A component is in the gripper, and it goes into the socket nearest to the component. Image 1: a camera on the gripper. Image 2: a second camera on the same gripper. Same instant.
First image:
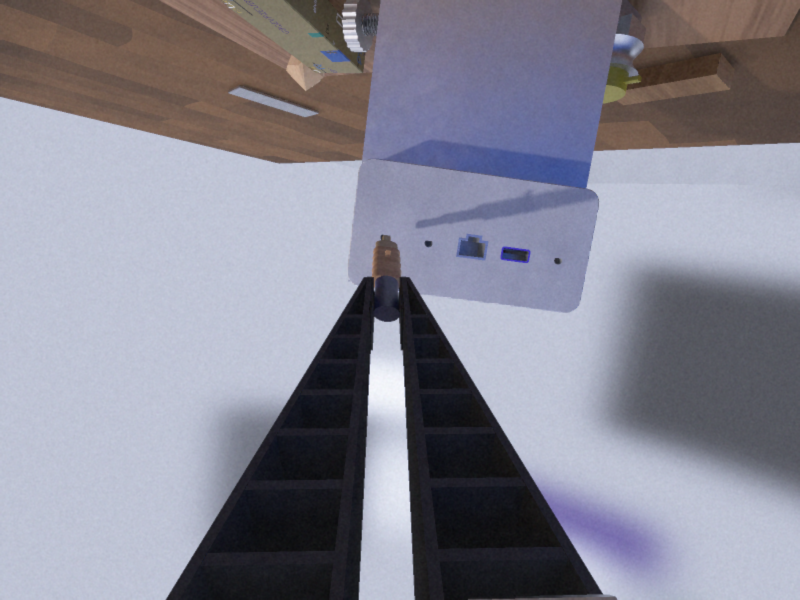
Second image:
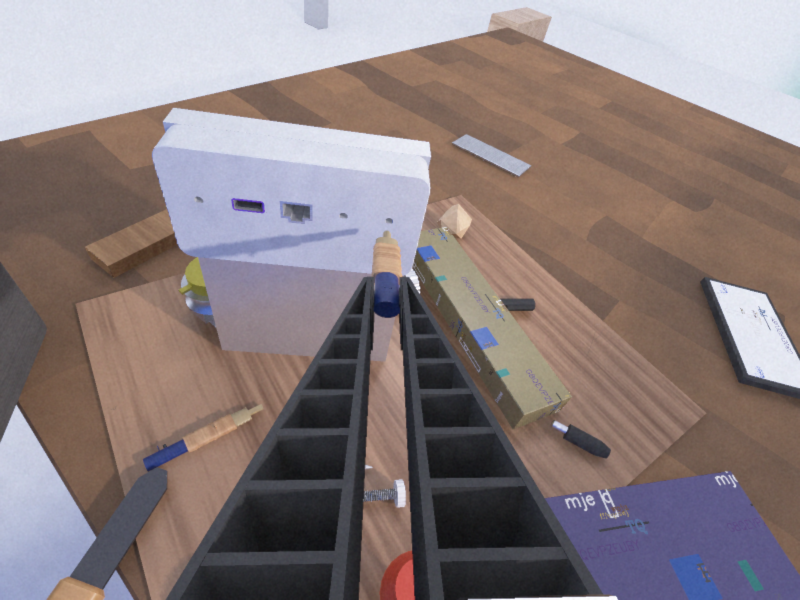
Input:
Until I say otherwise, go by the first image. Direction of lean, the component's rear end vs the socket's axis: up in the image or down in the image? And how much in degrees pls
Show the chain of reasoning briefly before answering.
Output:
Leading end at [386, 237]
50 mm back along its center line: [386, 287]
If it were straight, that would be at [387, 238]
The difference has a component of 49.5 px down in the image
At about 2.94 px/mm, that's 49.5 / 2.94 = 16.8 mm
Its rear end leans asin(16.8 / 50) = 20° that way, so its leading end points up in the image
Answer: Down, 20 degrees
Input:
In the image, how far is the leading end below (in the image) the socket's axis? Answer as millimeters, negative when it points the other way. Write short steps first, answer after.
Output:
Leading end at [386, 237], socket at [384, 237]
Gap along the axis ≈ 9.2 mm
Pushed straight in, it lands at [386, 237]
Its miss has a component of 0.1 px up in the image
Scale that way ≈ 2.15 px/mm
Offset = 0.1 / 2.15 = 0.0 mm
Answer: 0.0
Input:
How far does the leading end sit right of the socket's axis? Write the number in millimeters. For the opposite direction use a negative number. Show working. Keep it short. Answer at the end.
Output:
Leading end at [386, 237], socket at [384, 237]
Gap along the axis ≈ 9.2 mm
Pushed straight in, it lands at [386, 237]
Its miss has a component of 2.1 px right
Scale that way ≈ 2.13 px/mm
Offset = 2.1 / 2.13 = 1.0 mm
Answer: 1.0
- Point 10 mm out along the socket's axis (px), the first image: [384, 237]
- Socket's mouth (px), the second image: [389, 221]
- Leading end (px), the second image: [386, 234]
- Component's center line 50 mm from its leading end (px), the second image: [386, 283]
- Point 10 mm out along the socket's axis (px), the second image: [389, 235]
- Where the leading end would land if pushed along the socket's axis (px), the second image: [386, 221]
